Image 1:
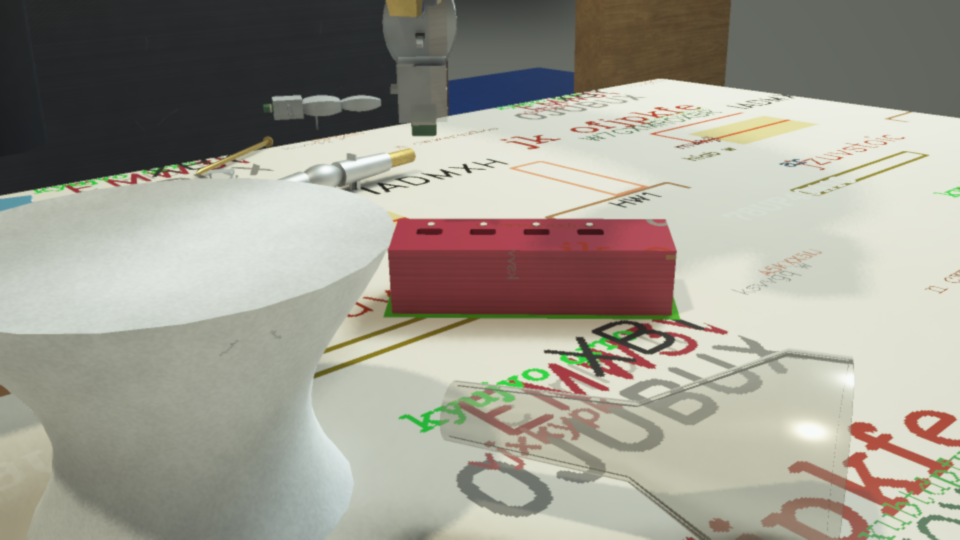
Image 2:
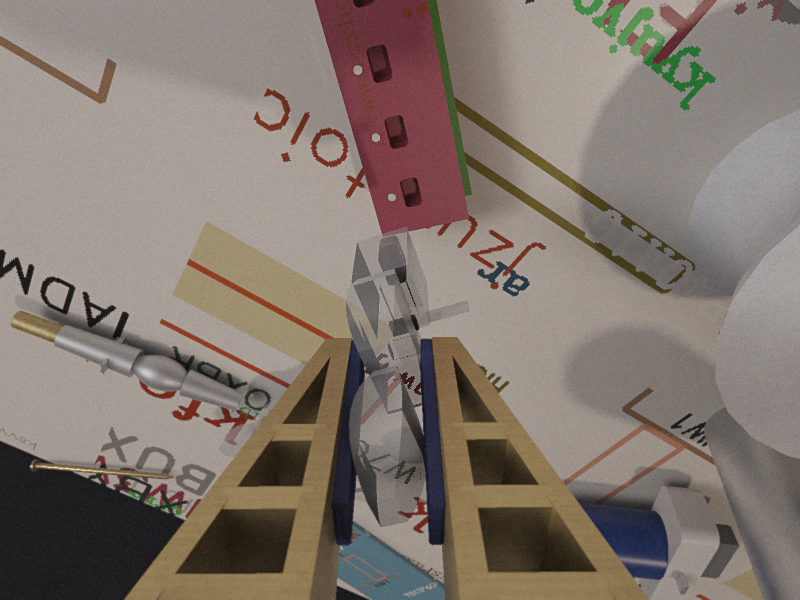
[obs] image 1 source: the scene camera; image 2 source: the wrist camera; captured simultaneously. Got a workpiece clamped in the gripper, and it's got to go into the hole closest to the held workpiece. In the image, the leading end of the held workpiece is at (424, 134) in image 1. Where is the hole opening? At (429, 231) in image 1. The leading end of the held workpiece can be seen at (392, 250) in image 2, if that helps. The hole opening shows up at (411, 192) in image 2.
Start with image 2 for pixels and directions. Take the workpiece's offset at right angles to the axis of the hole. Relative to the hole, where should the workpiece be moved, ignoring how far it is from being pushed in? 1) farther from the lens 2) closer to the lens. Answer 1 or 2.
2
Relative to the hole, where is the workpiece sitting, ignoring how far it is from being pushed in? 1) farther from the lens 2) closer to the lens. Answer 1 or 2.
1
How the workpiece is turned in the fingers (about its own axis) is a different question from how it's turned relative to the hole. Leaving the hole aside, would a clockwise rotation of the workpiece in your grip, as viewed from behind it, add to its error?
No
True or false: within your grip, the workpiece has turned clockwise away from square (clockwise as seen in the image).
False
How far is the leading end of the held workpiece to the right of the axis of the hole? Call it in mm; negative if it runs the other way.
-3.8
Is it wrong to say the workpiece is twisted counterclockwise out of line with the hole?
No
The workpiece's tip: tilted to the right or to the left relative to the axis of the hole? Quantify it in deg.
left, 1.2 degrees
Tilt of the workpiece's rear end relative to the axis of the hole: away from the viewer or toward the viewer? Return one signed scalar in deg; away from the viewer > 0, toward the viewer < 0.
-1.0
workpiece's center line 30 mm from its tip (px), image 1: (420, 28)
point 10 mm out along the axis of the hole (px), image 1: (428, 199)
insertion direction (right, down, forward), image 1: [0.02, 0.90, 0.43]
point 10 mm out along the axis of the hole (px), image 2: (411, 208)
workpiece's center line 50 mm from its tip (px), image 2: (389, 418)
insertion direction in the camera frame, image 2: [0.02, -0.55, 0.84]
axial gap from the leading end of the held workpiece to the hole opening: 28.4 mm
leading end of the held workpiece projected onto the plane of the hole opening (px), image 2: (396, 198)
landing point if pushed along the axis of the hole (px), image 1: (428, 226)
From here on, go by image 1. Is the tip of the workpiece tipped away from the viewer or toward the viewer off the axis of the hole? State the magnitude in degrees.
away, 1.5 degrees
